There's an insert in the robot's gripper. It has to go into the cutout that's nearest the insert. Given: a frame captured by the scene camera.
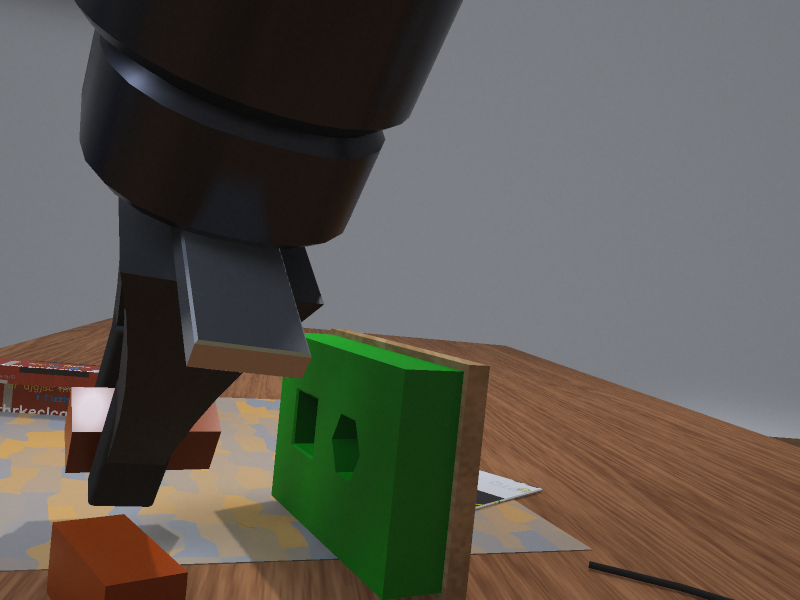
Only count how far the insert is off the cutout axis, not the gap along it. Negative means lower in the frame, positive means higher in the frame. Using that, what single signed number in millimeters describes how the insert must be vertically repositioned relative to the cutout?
+2.0 mm
